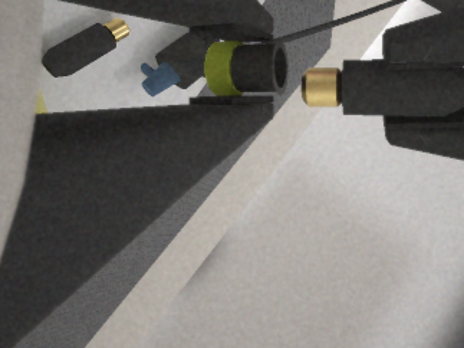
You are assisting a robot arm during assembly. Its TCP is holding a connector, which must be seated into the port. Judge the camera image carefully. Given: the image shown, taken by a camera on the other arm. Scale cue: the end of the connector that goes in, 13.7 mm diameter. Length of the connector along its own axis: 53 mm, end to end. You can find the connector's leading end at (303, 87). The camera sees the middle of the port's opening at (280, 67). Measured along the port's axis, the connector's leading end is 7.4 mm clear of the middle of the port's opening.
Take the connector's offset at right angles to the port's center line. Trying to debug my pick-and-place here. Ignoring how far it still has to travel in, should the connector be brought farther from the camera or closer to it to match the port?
Closer

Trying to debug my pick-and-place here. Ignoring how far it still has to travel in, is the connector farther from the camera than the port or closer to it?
Farther

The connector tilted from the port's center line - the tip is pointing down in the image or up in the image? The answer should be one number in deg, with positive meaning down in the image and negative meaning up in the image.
0

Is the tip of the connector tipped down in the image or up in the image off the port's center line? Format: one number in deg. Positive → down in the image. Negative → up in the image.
0

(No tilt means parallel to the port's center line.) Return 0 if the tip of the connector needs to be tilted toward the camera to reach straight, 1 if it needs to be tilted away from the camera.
1
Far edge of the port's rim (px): (286, 68)
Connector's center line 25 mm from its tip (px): (376, 87)
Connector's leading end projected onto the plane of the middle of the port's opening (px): (283, 87)
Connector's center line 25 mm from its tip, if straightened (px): (376, 87)
